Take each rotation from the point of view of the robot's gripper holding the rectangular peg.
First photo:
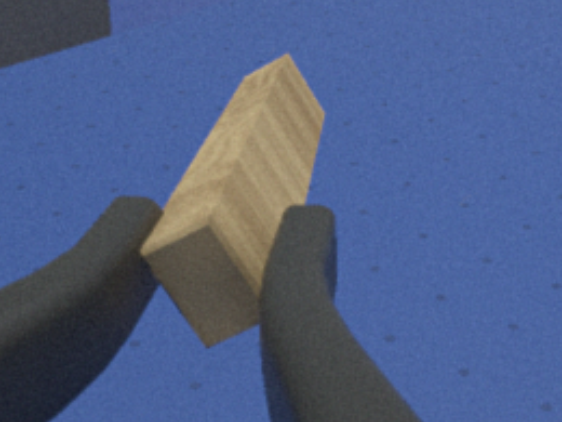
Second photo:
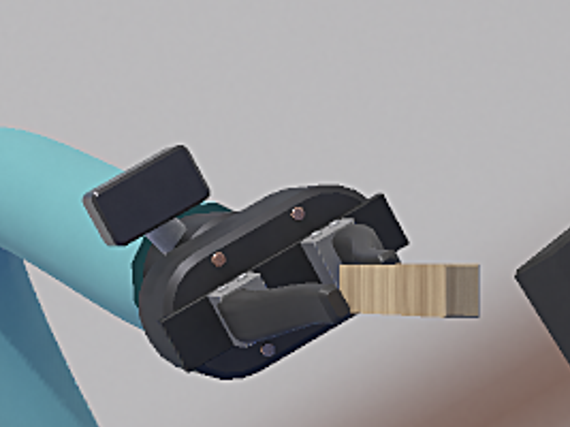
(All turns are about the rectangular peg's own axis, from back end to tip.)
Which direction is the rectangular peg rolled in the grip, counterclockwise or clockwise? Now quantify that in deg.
counterclockwise, 30 deg

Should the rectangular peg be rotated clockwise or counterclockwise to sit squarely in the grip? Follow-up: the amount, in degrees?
clockwise, 30 deg
